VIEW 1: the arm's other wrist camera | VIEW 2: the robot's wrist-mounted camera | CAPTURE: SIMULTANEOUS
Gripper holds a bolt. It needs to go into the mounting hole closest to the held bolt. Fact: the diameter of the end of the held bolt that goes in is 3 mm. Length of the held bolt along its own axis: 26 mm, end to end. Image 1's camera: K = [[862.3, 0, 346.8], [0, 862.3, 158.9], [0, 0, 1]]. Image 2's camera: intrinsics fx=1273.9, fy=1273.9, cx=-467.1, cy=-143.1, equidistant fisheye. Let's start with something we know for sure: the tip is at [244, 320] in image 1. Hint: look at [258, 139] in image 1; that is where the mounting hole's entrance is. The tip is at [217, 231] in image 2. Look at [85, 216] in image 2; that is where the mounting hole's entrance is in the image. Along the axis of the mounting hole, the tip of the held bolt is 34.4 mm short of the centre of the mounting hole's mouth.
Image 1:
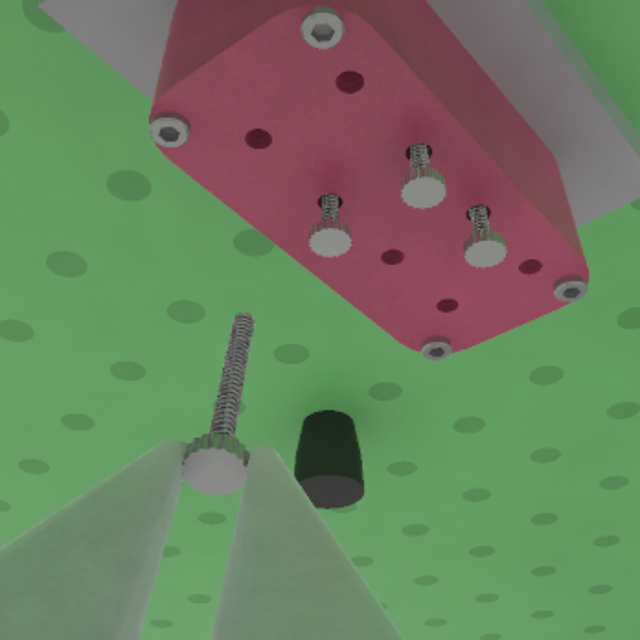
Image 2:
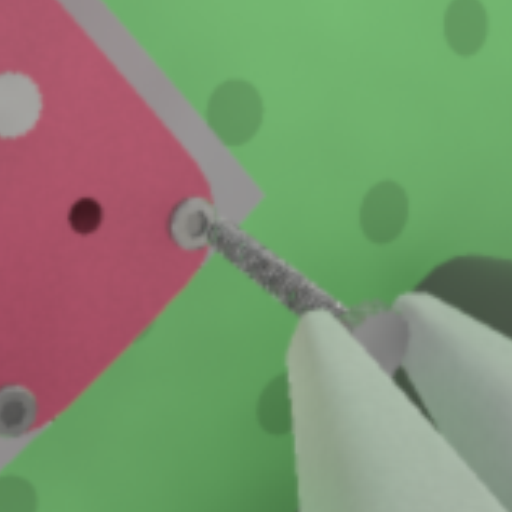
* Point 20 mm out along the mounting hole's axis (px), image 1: [250, 230]
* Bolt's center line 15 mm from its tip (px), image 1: [228, 398]
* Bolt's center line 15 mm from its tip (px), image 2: [300, 295]
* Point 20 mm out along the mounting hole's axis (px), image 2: [154, 235]
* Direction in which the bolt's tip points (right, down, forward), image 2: [0.00, -0.10, 0.99]
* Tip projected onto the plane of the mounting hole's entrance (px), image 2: [86, 198]
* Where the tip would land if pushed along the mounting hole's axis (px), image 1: [258, 148]
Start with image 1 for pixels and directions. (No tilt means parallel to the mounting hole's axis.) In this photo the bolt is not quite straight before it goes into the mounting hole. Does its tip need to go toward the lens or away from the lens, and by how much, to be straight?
Toward the lens, 15°
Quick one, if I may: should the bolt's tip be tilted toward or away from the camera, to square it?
Toward
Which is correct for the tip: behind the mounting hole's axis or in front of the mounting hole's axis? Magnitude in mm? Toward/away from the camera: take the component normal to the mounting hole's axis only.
2.1 mm behind
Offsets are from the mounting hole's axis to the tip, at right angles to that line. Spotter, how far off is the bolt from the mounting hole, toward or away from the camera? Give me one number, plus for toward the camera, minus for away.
-2.1 mm
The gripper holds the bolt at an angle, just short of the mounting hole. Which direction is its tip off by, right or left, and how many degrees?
Right, 4 degrees
